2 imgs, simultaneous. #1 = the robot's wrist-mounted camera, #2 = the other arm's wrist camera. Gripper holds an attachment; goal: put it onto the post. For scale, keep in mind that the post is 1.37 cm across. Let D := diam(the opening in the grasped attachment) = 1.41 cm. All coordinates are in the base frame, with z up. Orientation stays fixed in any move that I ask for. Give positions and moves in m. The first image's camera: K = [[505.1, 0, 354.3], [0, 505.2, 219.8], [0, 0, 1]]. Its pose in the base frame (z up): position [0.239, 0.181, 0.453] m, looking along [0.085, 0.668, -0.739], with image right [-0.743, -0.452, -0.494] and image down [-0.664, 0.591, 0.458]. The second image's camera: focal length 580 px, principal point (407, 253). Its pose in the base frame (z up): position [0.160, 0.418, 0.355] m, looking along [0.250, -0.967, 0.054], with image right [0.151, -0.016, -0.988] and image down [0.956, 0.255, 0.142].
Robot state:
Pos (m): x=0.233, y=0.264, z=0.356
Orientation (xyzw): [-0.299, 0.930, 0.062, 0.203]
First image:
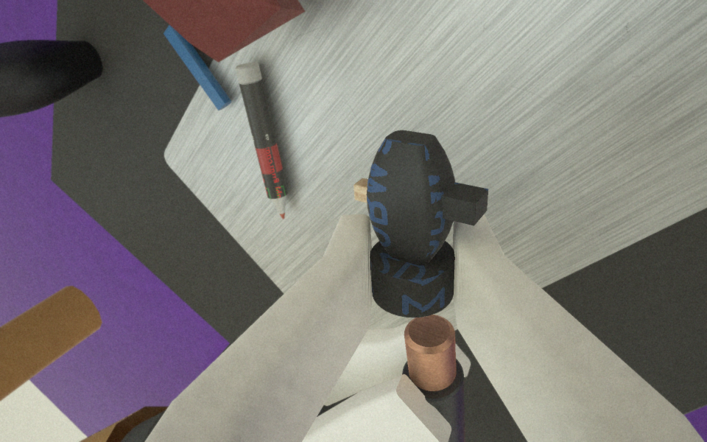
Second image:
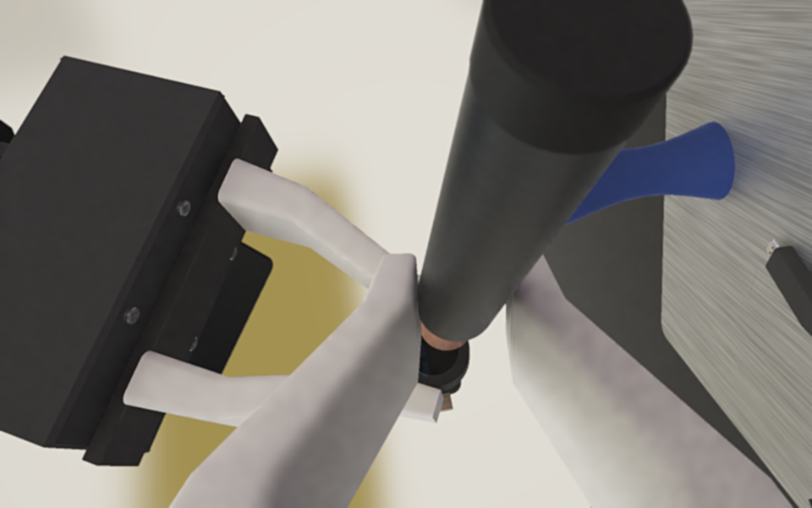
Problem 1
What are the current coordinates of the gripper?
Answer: x=0.233, y=0.264, z=0.356

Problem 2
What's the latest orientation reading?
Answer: [-0.299, 0.930, 0.062, 0.203]

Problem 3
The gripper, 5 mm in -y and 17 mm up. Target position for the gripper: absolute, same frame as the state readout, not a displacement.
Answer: x=0.233, y=0.259, z=0.373
